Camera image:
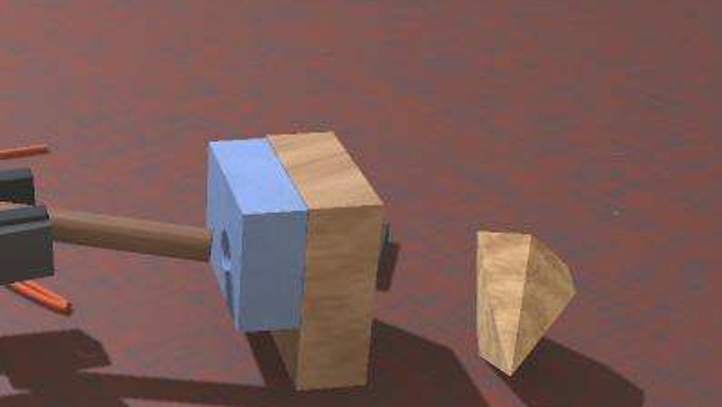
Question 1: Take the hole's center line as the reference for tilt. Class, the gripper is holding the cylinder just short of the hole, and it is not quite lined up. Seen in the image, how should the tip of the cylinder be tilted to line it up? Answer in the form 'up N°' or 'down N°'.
up 12°
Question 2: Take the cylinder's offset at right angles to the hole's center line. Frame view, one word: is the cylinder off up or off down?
up
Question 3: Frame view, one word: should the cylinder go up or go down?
down
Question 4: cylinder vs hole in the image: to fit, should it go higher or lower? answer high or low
low
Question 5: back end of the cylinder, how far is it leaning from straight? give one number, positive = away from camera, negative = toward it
+13°
